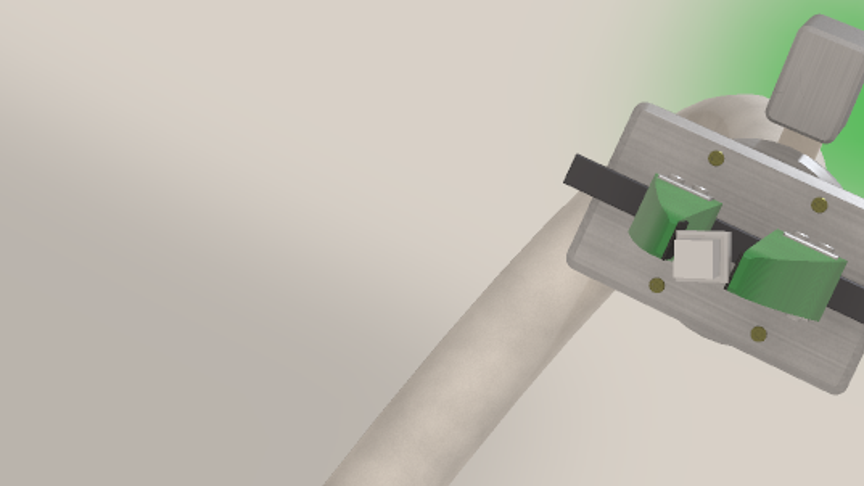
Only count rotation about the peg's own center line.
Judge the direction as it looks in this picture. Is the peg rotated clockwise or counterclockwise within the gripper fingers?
counterclockwise
